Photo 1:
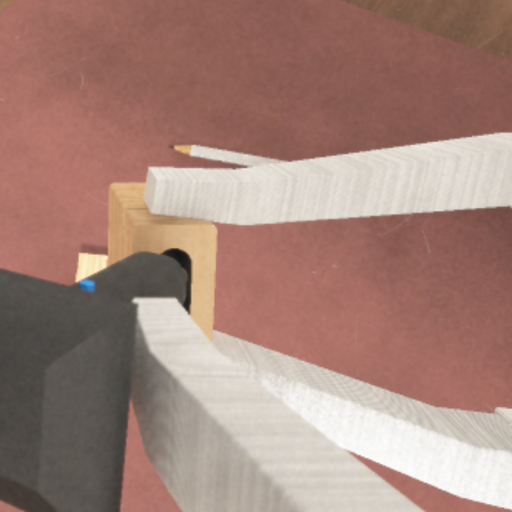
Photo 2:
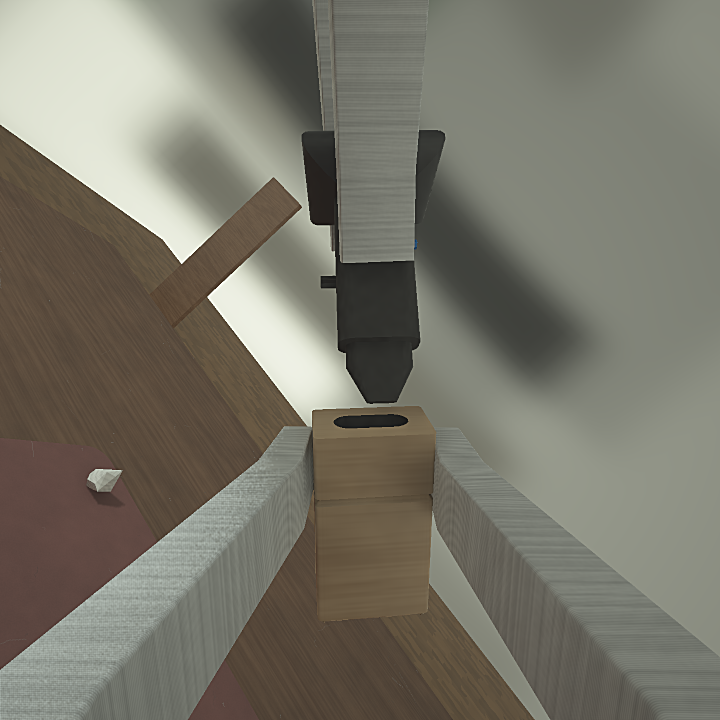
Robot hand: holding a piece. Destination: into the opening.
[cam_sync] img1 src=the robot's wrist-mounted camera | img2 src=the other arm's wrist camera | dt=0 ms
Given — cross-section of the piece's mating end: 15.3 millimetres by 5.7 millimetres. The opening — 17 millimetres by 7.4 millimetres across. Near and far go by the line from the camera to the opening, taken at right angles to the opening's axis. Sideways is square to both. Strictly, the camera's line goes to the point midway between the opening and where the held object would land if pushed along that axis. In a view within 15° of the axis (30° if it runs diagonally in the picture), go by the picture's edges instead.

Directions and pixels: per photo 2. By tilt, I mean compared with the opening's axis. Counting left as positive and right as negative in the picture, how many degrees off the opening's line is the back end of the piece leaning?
4°

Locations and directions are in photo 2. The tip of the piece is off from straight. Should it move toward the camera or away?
away

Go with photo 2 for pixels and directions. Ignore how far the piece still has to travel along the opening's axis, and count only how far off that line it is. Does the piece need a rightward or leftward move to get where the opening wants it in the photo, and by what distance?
Leftward, 2 mm
